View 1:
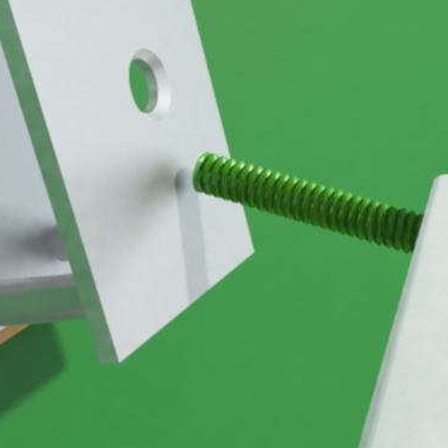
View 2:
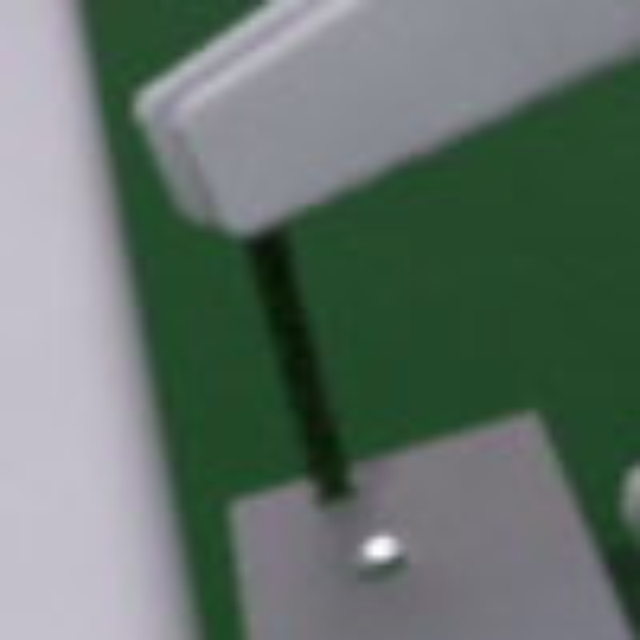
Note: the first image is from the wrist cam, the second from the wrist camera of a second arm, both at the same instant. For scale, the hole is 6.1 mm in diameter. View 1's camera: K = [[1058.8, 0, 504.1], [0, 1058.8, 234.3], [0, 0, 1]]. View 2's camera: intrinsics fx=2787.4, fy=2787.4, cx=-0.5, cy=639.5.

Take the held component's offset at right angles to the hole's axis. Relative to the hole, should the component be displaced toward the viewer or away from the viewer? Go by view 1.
Toward the viewer

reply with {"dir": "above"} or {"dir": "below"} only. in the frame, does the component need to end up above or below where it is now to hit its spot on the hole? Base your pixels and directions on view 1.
{"dir": "above"}

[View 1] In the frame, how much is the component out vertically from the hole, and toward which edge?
10.3 mm, toward the bottom edge

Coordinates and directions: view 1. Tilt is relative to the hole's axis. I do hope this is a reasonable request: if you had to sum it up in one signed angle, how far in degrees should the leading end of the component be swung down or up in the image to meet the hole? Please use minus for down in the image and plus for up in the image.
-22°

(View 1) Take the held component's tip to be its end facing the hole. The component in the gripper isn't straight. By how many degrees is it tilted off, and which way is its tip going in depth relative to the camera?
3°, tip toward the camera

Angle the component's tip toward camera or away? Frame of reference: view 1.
away
